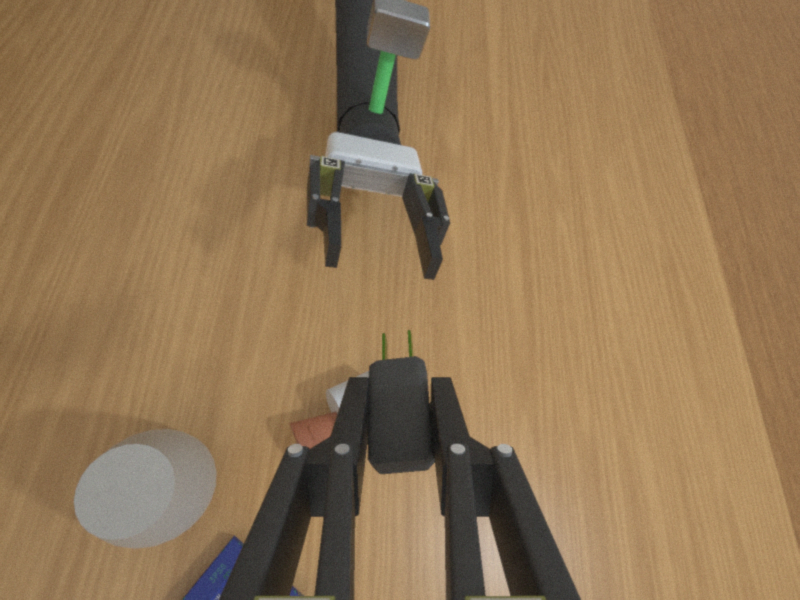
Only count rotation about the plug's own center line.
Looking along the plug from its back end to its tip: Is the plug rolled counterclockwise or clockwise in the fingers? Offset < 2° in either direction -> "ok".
counterclockwise
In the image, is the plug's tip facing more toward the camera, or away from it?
away
